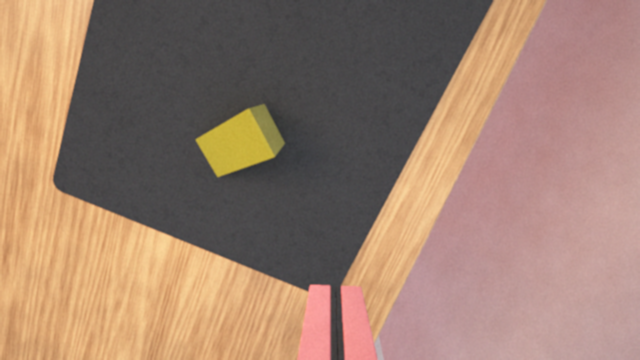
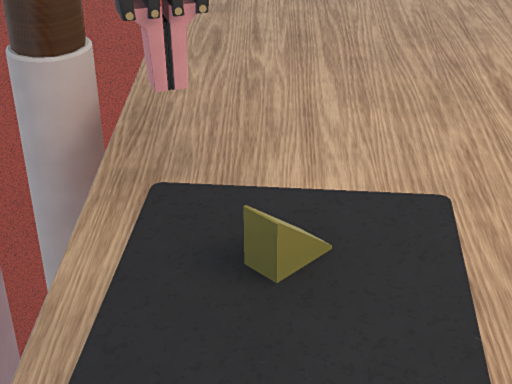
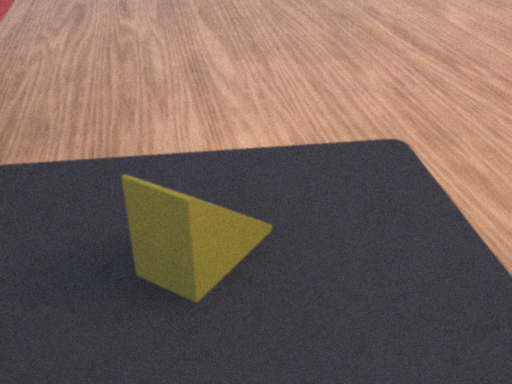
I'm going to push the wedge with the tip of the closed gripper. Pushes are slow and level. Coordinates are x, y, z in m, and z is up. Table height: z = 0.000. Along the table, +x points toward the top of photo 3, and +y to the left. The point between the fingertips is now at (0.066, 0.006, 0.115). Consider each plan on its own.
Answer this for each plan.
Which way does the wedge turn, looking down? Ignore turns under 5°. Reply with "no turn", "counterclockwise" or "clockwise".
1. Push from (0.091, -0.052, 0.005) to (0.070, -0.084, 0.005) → clockwise
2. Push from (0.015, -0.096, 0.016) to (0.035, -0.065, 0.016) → clockwise
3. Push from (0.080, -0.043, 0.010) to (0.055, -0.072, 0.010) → clockwise
